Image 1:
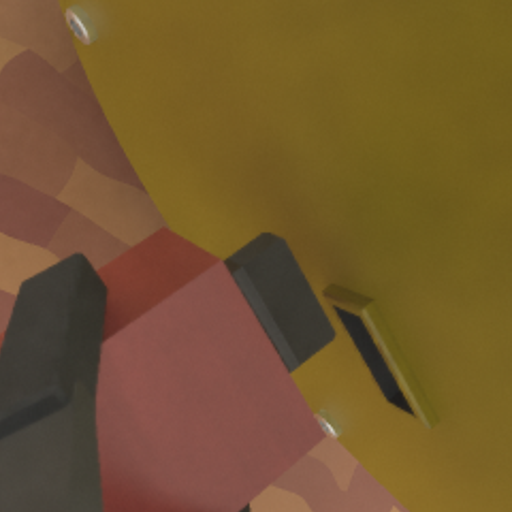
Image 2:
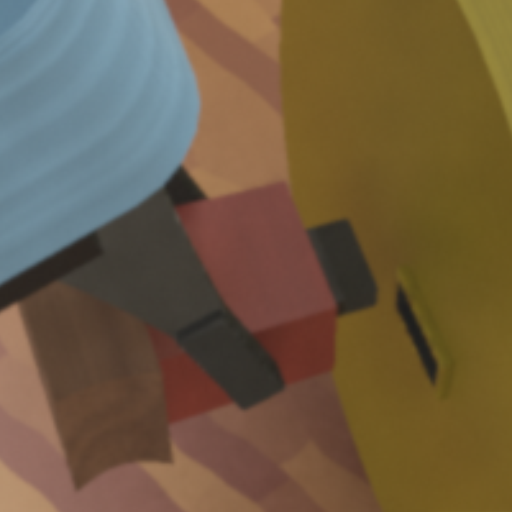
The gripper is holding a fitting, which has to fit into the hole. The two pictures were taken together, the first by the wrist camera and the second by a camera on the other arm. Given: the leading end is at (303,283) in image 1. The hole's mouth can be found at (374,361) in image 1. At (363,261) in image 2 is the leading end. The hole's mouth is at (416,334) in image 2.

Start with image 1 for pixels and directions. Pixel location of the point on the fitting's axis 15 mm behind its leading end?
(202,358)
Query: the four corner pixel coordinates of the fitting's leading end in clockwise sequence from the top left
(268,231), (284,238), (336,333), (319,323)
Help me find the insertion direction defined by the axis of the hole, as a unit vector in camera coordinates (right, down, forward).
[0.78, -0.60, 0.20]
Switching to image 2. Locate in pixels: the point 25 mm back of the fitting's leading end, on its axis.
(216,302)
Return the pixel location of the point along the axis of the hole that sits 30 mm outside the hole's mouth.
(237,383)
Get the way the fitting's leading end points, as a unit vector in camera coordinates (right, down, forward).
[0.95, -0.29, 0.08]
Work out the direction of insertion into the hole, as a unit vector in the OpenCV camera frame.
[0.95, -0.28, 0.12]
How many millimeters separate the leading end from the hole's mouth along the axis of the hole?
3 mm
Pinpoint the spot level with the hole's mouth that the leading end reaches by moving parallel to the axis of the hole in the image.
(382,255)
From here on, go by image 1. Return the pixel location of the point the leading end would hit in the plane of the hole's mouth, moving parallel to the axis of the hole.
(323,266)
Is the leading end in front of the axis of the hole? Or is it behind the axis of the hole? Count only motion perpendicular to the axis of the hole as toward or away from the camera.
In front
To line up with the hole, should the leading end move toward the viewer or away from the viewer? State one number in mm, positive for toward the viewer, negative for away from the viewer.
-9
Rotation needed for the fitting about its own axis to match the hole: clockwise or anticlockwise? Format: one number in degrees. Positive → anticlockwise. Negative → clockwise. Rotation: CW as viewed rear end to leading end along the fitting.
2
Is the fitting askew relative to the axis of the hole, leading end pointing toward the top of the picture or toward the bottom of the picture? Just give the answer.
Down
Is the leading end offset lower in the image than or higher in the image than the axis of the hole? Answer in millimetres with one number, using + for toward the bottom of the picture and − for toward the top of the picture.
-13
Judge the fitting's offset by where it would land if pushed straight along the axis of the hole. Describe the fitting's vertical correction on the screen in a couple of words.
Move it down
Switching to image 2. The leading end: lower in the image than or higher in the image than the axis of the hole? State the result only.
Higher
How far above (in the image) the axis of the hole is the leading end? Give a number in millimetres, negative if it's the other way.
13
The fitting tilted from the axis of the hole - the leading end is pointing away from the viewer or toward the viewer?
Toward
